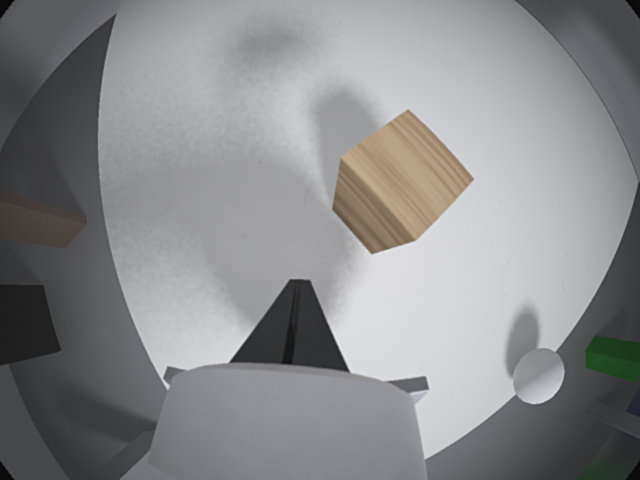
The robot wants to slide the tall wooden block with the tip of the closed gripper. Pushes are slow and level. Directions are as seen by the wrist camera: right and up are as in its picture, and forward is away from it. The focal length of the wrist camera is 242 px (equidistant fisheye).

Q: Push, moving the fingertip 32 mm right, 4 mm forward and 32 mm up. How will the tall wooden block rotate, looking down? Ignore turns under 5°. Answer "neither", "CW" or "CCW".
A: neither
